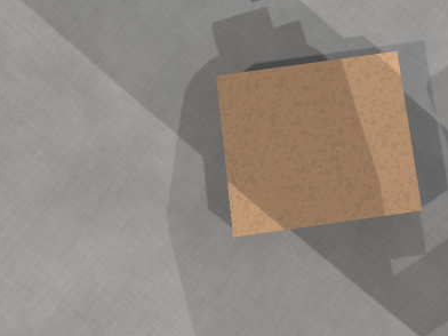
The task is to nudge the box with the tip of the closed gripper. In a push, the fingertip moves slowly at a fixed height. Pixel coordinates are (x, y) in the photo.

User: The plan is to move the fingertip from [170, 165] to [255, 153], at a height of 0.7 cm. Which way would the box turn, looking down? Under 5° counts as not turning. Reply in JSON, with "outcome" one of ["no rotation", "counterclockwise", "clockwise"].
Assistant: {"outcome": "no rotation"}
